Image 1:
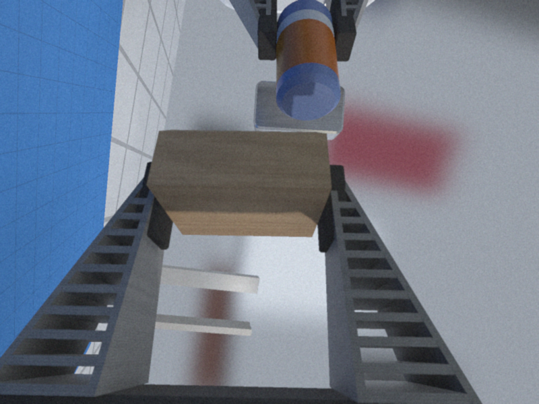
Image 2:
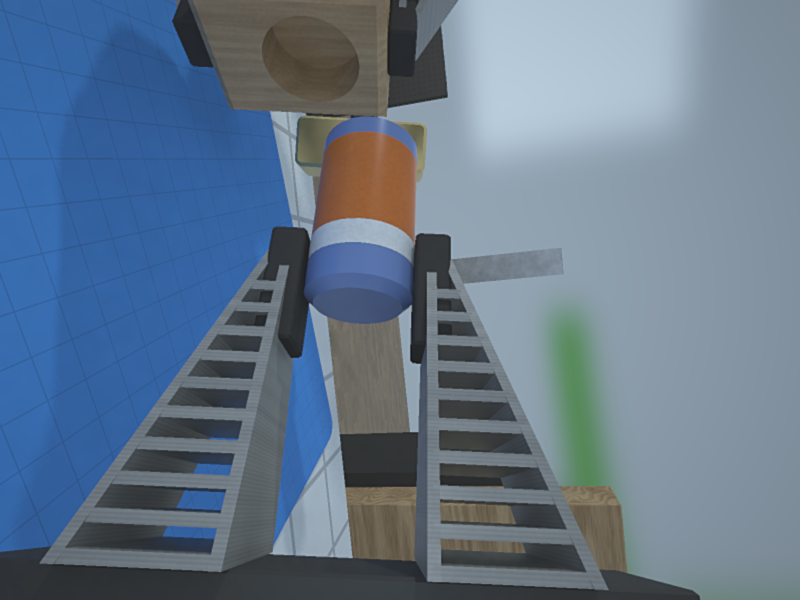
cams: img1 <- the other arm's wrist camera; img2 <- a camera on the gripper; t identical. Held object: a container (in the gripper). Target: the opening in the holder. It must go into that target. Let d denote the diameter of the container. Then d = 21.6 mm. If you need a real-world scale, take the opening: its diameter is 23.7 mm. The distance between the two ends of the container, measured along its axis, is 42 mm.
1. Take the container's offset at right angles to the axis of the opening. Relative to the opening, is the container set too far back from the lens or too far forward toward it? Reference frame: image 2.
Too far back from the lens, 2.2 mm.
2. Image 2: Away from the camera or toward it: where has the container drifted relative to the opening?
Away from it
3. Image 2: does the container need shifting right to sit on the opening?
no
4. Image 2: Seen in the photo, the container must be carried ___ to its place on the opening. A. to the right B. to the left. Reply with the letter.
B
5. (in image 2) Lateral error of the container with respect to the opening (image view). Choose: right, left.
Right
